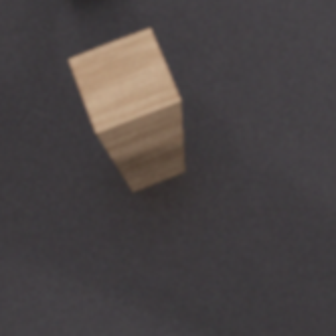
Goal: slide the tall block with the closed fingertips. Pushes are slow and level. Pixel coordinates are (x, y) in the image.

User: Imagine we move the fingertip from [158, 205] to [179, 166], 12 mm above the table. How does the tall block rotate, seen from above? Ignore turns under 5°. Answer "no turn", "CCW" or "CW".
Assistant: CCW
